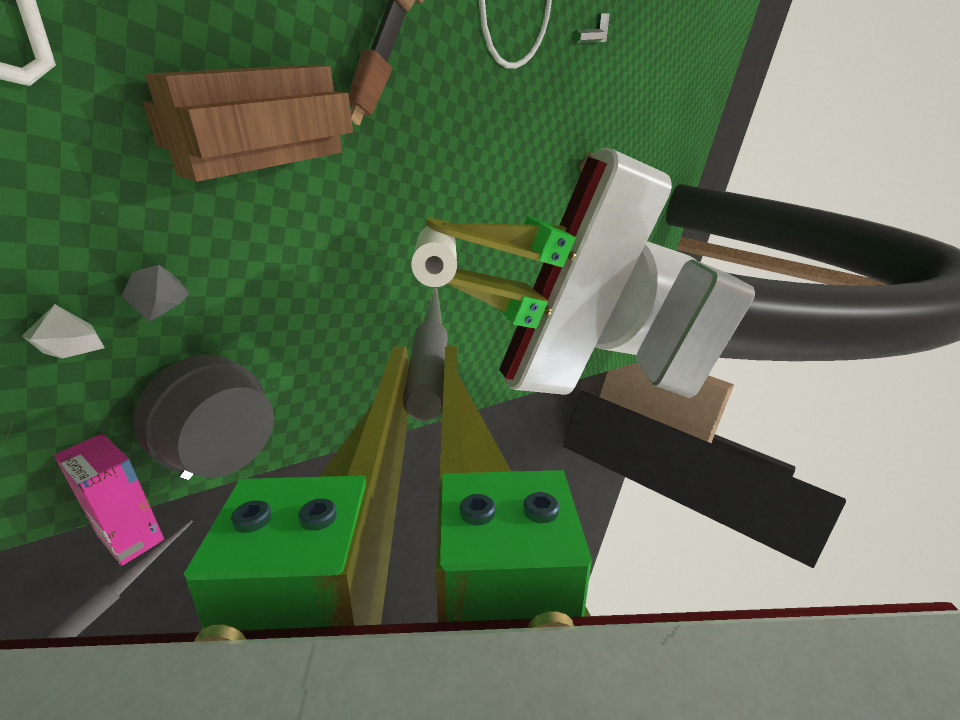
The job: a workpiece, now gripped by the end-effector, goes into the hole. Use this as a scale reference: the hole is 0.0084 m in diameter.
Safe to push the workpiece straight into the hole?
No. Shift the workpiece 1.5 mm left. Then slide it straight in.
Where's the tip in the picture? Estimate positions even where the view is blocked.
(435, 289)
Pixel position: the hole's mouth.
(434, 265)
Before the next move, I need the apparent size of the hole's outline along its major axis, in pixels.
19
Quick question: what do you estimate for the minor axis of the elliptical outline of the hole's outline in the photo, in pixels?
18
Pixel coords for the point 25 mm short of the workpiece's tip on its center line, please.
(433, 312)
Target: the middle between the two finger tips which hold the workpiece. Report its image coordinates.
(427, 368)
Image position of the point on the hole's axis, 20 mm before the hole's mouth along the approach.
(433, 277)
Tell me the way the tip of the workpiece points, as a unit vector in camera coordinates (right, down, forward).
[-0.05, -0.43, 0.90]
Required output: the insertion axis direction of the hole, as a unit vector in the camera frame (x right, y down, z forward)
[-0.06, -0.42, 0.90]
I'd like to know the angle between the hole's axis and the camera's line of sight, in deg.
15
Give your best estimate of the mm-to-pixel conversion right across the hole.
2.2
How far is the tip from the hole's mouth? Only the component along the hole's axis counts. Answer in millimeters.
Can't tell exactly when looking along the axis: about 28 to 52 mm. A look from the side would help.
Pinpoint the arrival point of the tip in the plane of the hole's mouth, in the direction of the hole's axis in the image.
(437, 264)
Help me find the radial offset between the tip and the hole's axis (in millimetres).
1.5
